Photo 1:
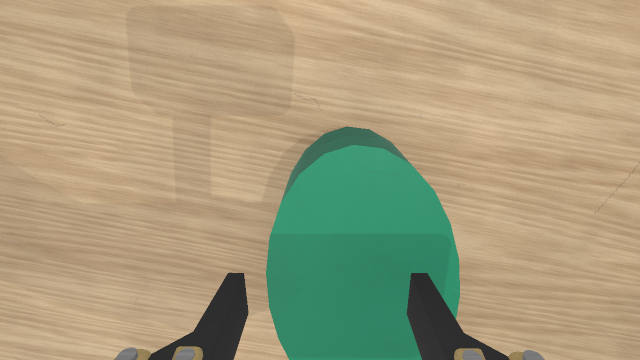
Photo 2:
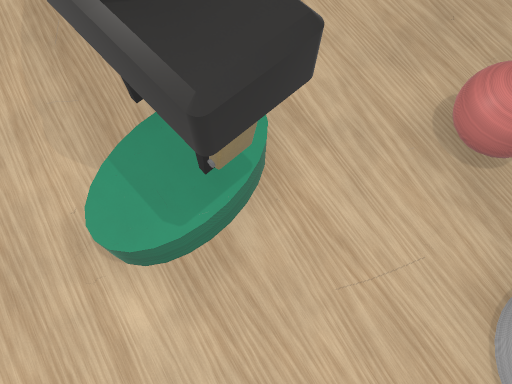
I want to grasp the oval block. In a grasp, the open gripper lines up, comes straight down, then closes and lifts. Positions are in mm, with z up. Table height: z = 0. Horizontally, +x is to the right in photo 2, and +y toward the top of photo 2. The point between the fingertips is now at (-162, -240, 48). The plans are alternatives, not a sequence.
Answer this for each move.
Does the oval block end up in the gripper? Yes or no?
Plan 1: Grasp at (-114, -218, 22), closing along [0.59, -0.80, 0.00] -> No
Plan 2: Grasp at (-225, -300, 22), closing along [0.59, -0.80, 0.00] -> No
